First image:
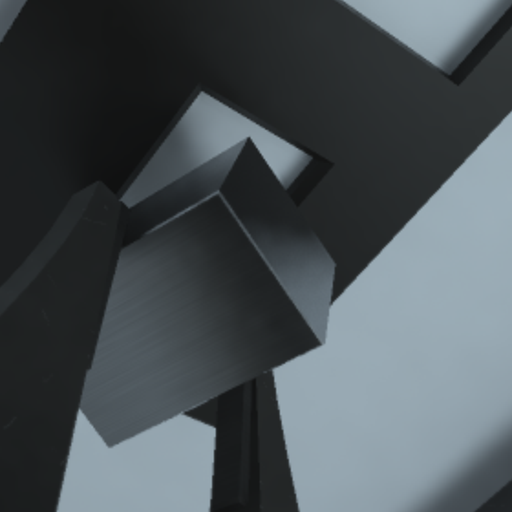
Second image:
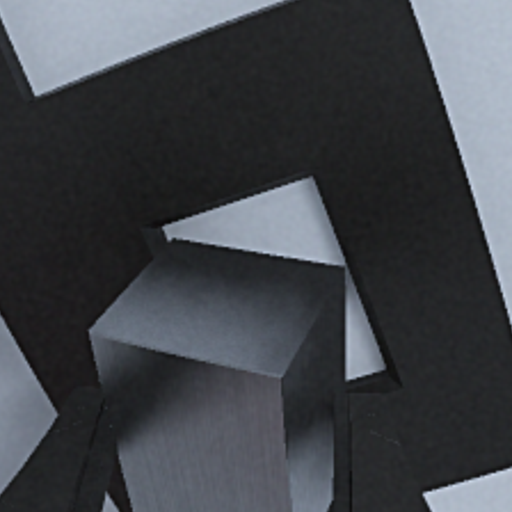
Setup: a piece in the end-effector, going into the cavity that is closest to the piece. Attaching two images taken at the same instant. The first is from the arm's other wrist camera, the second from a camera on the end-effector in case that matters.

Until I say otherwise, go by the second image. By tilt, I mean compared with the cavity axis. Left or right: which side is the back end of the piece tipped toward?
Left
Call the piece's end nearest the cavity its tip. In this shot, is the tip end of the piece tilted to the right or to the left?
It's tilted to the right.
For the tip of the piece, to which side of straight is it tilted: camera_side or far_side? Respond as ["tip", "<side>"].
["tip", "camera_side"]
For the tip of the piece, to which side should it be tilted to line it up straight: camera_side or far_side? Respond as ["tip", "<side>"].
["tip", "far_side"]
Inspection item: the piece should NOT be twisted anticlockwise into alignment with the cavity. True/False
False
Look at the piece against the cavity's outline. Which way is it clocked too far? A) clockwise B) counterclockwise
A
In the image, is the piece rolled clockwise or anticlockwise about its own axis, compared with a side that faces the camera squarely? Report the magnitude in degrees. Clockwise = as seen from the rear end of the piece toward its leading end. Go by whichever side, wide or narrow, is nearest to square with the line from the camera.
27° anticlockwise
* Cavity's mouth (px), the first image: (201, 209)
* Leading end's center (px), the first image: (199, 252)
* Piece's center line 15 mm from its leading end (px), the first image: (178, 293)
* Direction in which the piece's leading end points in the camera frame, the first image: [0.18, -0.25, 0.95]
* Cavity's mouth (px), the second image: (276, 312)
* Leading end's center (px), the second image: (265, 358)
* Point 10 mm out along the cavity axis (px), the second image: (273, 341)
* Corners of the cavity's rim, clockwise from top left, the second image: (154, 233), (312, 180), (390, 383), (246, 423)
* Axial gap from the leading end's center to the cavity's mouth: 14 mm
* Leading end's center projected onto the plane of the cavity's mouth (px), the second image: (270, 314)
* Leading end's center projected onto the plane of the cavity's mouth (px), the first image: (196, 207)
